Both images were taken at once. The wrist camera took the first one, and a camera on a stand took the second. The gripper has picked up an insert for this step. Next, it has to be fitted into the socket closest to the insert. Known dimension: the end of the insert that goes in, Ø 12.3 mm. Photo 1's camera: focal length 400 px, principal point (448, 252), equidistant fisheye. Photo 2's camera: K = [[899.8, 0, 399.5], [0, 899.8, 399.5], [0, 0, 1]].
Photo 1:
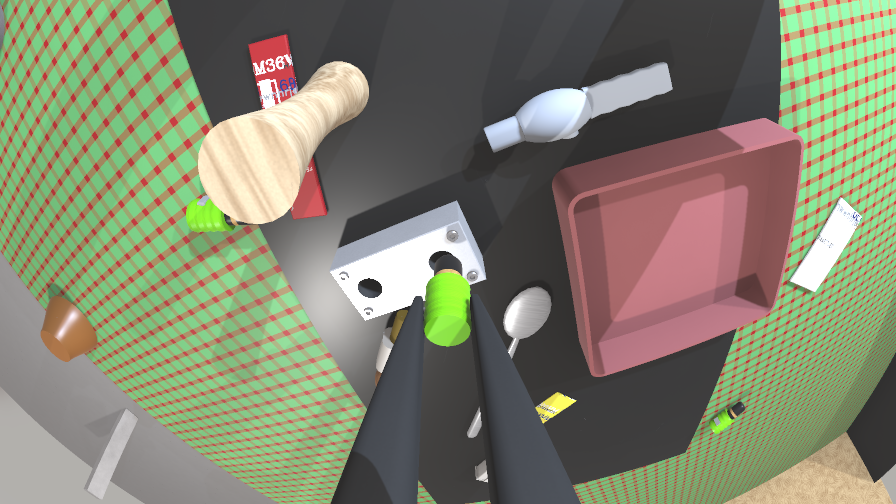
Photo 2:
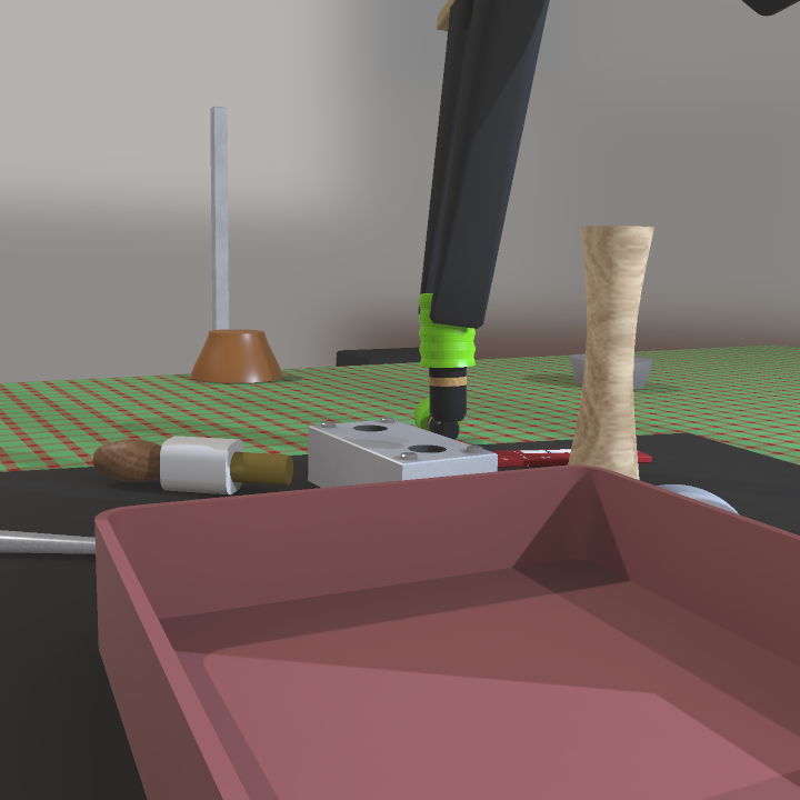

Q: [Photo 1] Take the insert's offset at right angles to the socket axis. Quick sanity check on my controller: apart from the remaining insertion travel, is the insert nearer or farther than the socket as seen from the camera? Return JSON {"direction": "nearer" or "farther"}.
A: {"direction": "nearer"}
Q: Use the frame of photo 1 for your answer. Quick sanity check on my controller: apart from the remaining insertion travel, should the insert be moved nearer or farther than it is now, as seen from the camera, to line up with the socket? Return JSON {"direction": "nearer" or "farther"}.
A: {"direction": "farther"}
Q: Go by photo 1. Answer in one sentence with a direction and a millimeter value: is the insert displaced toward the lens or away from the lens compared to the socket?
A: It is displaced 6.3 mm toward the lens.
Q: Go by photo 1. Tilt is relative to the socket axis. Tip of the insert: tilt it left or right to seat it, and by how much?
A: Left by 2°
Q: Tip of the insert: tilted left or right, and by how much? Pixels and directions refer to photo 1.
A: Right by 2°
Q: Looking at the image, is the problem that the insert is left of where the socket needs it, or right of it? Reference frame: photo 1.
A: It's right of it.
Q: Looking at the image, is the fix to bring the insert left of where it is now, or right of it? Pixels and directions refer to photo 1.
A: The fix is to bring it left.
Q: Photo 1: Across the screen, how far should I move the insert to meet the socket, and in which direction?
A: 2.8 mm to the left
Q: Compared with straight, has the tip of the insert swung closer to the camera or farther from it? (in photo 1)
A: closer
